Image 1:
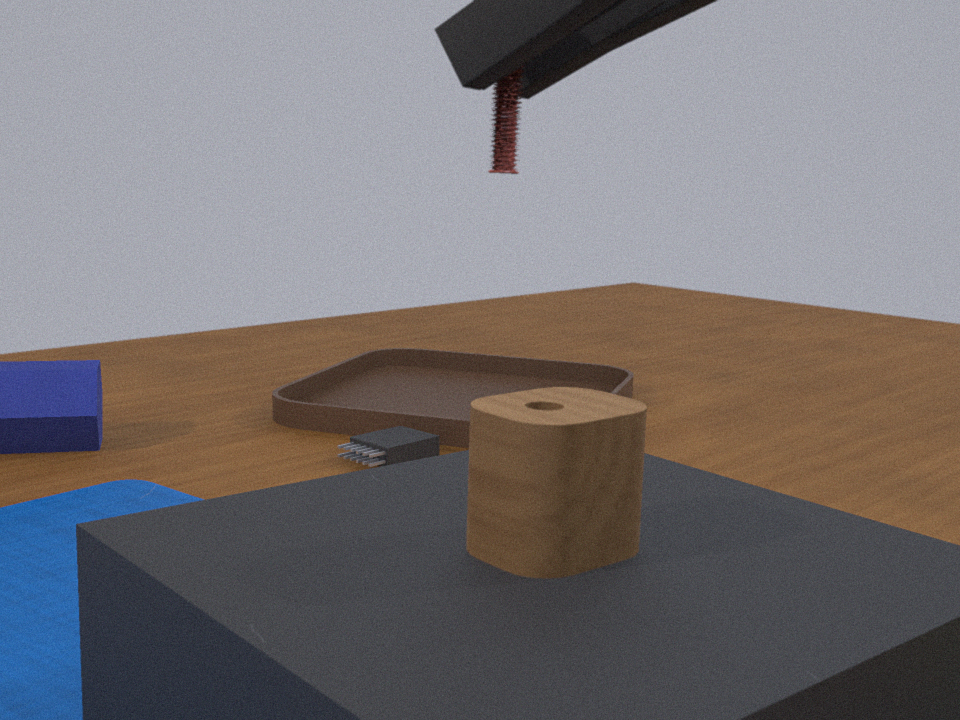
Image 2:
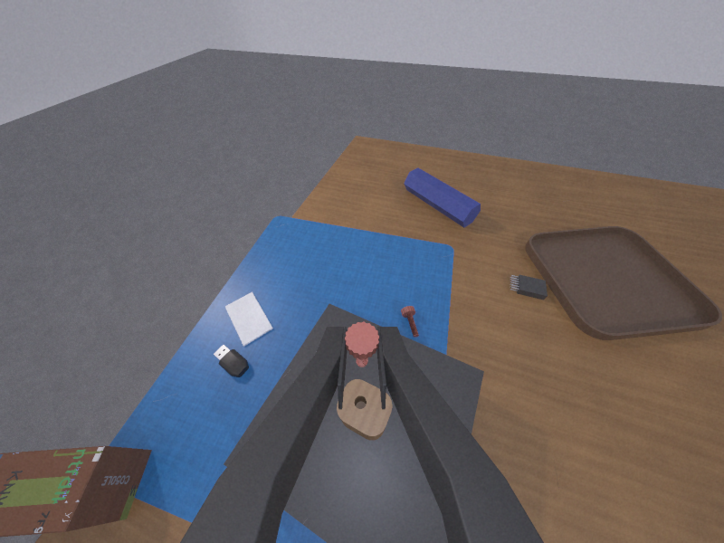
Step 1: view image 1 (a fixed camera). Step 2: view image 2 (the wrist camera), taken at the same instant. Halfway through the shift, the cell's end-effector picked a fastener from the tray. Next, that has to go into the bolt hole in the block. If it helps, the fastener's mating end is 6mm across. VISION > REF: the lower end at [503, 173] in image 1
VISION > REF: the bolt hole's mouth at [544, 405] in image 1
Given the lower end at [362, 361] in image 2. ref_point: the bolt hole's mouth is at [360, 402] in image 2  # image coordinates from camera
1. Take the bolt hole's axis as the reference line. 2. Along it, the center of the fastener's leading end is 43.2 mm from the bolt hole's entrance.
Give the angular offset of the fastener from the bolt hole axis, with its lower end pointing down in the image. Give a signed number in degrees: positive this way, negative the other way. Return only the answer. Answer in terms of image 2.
0
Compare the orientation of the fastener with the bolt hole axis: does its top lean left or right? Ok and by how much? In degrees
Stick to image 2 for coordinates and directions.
Right, 1°
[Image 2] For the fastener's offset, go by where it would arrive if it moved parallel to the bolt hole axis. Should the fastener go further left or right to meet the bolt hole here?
left
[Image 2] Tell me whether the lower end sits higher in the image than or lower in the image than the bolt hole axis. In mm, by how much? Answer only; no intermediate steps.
Higher, 11 mm
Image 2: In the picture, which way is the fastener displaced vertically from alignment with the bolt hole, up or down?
Up
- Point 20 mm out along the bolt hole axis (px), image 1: [548, 301]
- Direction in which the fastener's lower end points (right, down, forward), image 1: [-0.04, 0.99, 0.17]
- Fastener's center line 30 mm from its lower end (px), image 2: [362, 338]
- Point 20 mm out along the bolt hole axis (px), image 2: [359, 394]
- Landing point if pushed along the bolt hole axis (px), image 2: [363, 383]
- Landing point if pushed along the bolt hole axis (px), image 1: [496, 397]
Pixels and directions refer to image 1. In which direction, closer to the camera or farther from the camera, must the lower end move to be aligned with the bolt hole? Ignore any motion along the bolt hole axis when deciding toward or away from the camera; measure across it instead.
Closer
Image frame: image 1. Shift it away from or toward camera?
Toward
